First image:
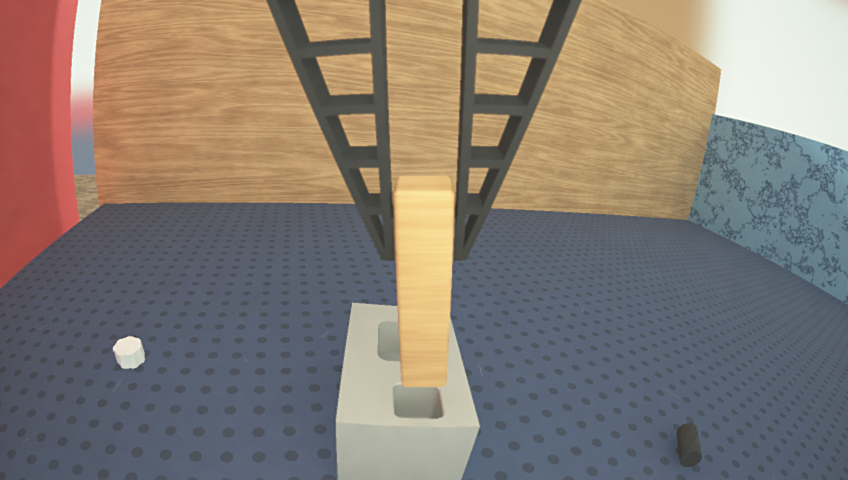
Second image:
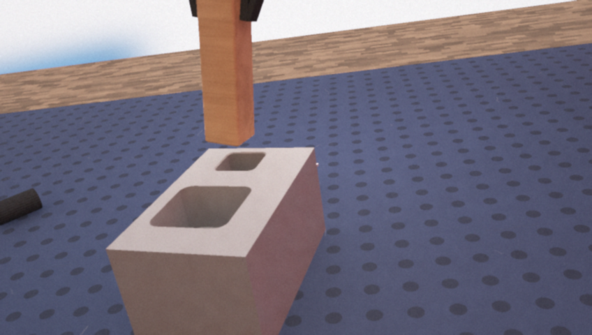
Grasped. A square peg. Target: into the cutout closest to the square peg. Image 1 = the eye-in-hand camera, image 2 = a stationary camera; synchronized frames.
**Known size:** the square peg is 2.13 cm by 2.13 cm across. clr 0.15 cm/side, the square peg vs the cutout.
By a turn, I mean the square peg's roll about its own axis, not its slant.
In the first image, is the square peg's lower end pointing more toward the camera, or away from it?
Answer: Away
